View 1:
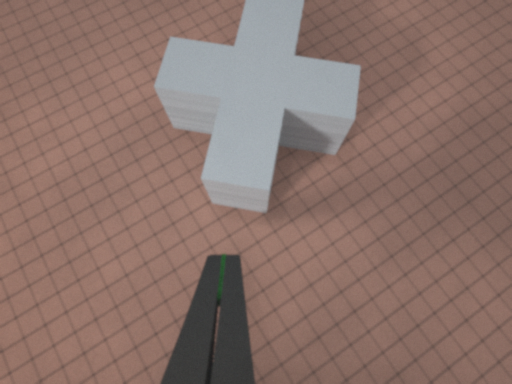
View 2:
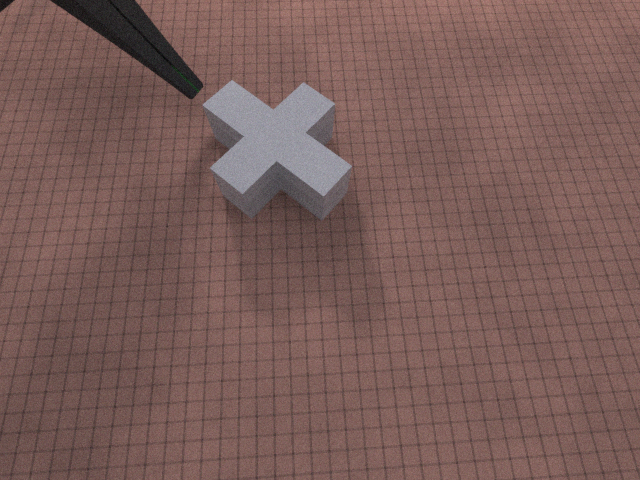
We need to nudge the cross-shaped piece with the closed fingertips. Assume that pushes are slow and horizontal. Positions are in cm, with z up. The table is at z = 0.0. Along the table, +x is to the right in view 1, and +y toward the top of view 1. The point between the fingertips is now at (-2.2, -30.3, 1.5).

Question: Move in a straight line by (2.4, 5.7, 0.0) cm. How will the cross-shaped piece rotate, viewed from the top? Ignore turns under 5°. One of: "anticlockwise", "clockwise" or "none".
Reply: anticlockwise

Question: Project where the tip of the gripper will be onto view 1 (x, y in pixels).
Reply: (280, 130)

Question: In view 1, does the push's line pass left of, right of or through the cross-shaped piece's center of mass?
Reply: Right of it

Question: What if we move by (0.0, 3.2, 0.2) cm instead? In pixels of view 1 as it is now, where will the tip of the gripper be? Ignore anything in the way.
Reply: (226, 181)

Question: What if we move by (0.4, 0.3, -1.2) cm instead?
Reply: (237, 253)

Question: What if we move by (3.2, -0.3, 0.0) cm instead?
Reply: (305, 266)

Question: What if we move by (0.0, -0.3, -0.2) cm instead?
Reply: (225, 265)

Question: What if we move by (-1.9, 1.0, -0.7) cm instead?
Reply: (182, 237)
